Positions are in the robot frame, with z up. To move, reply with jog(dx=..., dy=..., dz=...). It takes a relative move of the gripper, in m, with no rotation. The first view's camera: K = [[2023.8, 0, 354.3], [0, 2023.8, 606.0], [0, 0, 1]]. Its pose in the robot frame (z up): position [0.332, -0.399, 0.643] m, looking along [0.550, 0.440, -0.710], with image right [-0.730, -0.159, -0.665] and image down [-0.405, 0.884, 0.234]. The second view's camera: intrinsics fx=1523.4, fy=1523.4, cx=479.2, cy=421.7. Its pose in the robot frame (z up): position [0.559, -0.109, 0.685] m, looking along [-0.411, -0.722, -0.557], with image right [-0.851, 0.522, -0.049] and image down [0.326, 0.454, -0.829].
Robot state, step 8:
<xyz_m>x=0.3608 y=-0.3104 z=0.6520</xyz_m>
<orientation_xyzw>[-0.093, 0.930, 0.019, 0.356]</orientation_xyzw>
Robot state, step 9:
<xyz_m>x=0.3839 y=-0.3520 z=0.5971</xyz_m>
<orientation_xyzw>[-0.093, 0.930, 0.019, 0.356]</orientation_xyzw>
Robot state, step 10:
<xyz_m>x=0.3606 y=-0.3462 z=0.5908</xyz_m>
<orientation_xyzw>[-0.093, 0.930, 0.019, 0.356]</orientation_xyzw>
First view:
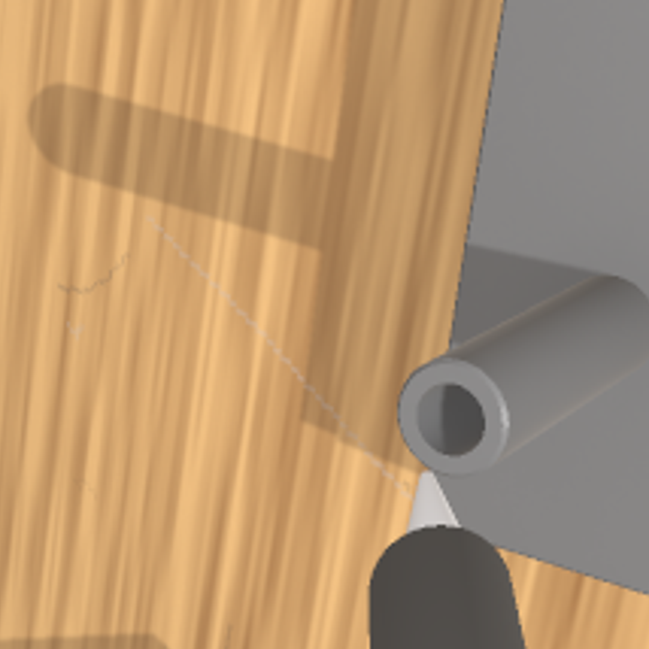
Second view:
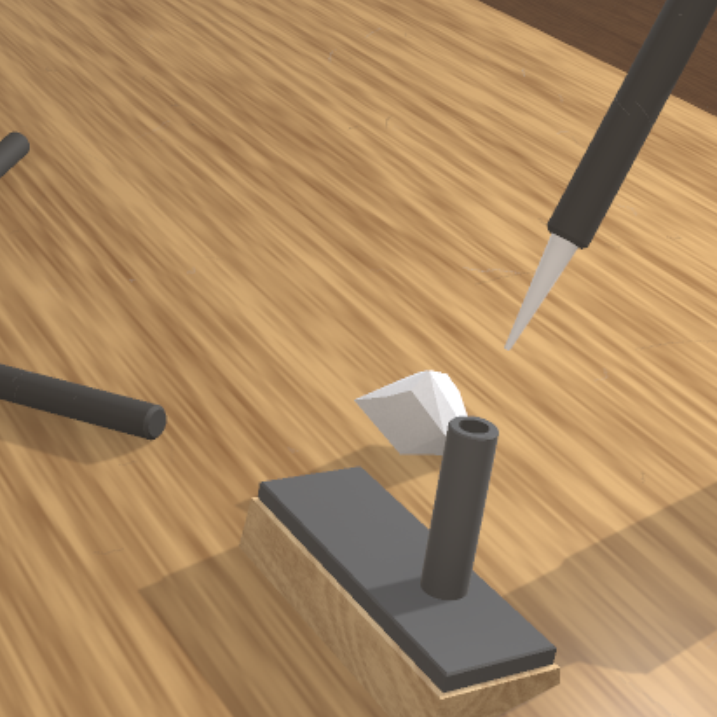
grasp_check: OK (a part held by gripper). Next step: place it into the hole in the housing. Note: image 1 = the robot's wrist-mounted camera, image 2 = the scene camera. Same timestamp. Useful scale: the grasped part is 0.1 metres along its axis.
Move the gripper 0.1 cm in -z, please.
jog(dx=0.0000, dy=0.0000, dz=-0.0010)

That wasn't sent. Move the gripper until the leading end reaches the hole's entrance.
jog(dx=0.0095, dy=0.0013, dz=-0.0146)

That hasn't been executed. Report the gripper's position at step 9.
x=0.3839 y=-0.3520 z=0.5971
